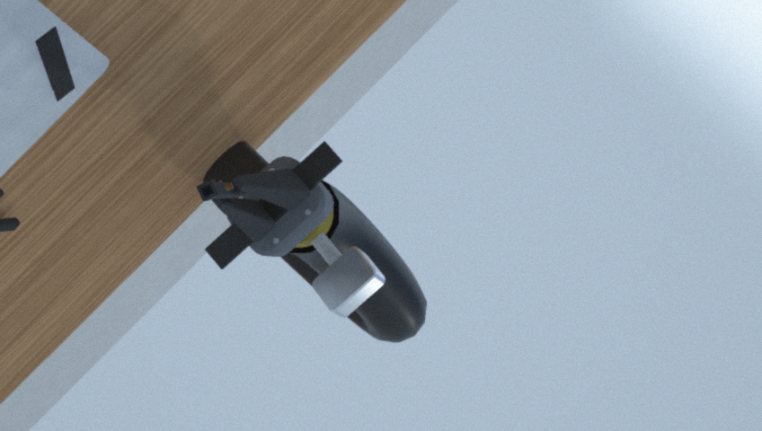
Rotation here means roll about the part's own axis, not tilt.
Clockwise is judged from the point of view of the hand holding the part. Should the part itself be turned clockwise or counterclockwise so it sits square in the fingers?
Clockwise
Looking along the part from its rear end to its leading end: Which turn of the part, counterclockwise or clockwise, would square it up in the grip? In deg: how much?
Clockwise, 17°
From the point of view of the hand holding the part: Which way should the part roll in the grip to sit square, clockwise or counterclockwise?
Clockwise
